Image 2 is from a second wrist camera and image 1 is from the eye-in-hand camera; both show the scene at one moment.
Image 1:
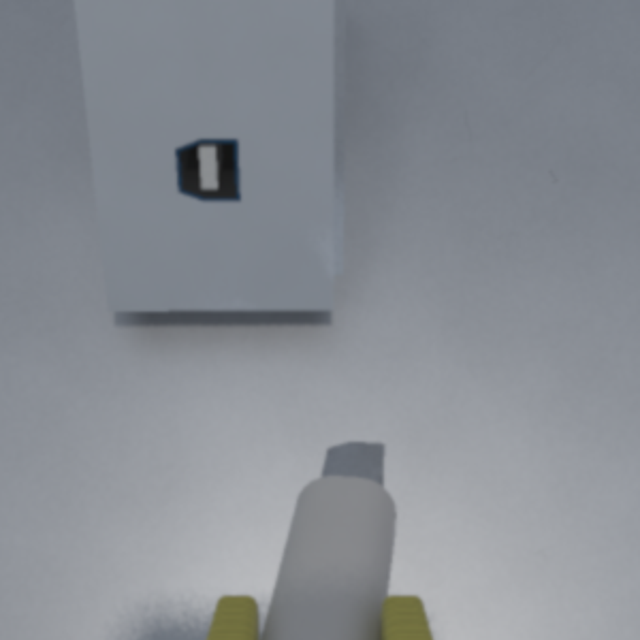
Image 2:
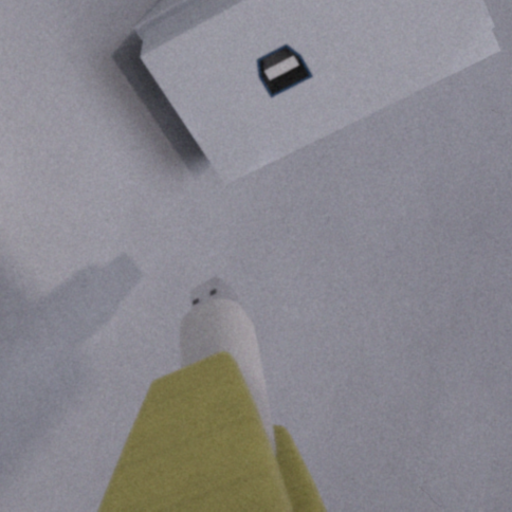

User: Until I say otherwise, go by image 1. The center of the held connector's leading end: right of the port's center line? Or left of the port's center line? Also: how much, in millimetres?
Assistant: 21.6 mm right
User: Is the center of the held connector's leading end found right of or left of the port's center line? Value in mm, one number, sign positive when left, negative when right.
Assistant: -21.6
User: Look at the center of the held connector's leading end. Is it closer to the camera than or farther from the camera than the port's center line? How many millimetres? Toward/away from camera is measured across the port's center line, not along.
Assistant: 25.3 mm farther
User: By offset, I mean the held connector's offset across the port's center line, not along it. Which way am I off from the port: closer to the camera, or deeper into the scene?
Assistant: Deeper into the scene.
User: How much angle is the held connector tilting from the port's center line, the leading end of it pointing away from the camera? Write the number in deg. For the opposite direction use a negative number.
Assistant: 8
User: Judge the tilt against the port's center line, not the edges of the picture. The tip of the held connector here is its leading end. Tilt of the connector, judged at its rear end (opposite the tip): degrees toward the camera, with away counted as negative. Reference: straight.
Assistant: 8°
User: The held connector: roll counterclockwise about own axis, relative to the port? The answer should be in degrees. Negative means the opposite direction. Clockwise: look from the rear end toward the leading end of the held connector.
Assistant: 0
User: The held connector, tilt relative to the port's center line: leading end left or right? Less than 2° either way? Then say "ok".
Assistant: Right
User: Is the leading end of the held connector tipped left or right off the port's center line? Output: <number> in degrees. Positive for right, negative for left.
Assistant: 7
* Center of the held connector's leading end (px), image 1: [355, 468]
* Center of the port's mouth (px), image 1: [208, 170]
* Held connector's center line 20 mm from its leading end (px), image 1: [339, 554]
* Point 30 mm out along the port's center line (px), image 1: [189, 278]
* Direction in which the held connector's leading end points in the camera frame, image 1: [0.12, -0.42, 0.90]
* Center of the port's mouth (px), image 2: [281, 69]
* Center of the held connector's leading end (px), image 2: [213, 297]
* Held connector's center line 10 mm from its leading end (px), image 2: [216, 324]
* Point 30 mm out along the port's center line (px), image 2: [291, 144]
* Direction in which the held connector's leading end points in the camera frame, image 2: [-0.06, -0.39, 0.92]
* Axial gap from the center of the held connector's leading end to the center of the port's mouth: 32.5 mm
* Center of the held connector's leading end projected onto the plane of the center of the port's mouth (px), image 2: [214, 202]
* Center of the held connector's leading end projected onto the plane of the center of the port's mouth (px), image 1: [350, 333]
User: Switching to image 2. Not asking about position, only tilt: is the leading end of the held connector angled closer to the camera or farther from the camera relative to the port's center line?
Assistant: Farther
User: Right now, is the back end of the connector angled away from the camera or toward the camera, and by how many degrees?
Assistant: Toward the camera, 10 degrees
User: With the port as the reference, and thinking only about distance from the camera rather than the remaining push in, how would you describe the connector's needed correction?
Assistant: Closer to the camera
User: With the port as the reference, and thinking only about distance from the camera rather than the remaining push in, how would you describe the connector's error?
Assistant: Further from the camera than the target
